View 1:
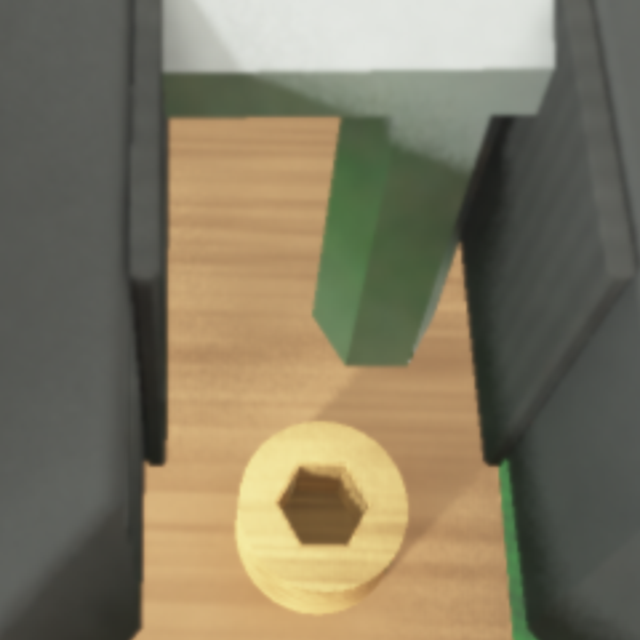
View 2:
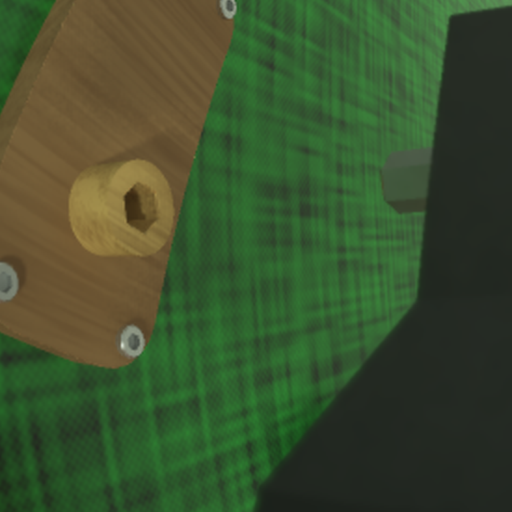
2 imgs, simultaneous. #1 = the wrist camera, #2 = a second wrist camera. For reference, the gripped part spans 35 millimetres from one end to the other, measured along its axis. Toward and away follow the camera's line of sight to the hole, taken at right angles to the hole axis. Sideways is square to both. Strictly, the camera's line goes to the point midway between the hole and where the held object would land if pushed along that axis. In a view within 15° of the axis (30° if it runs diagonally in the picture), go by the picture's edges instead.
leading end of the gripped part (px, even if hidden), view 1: (372, 317)
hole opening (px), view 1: (323, 504)
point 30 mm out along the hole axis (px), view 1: (361, 386)
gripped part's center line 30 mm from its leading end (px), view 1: (438, 47)
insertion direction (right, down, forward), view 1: [0.00, 0.51, 0.86]
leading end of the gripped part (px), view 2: (391, 183)
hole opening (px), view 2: (142, 207)
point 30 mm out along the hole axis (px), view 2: (308, 194)
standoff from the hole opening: 4.17 cm
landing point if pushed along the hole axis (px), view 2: (140, 204)
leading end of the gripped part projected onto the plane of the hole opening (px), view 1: (316, 501)

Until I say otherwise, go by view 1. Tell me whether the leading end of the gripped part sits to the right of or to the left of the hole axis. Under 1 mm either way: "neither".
neither

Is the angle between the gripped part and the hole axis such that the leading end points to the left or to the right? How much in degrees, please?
right, 1 deg

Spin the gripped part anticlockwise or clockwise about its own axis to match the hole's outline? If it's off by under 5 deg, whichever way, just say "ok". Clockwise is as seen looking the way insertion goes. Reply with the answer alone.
ok
